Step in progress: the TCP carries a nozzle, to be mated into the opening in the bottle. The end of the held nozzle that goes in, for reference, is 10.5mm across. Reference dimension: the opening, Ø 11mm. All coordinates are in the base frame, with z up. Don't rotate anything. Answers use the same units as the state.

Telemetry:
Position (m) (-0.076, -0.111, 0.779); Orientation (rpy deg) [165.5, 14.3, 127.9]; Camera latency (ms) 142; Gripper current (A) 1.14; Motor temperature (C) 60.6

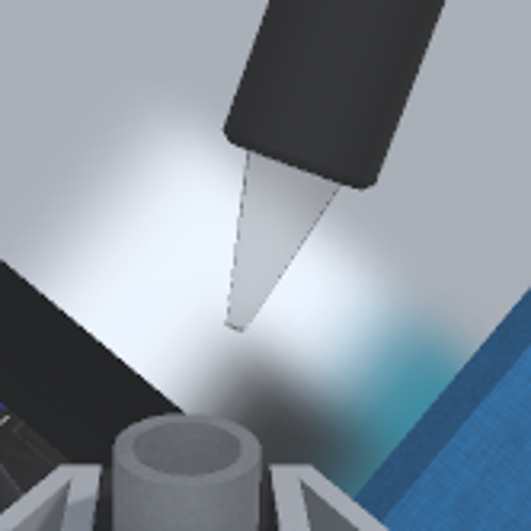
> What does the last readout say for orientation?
[165.5, 14.3, 127.9]
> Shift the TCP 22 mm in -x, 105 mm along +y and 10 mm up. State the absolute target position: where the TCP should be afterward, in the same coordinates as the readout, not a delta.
(-0.098, -0.006, 0.789)
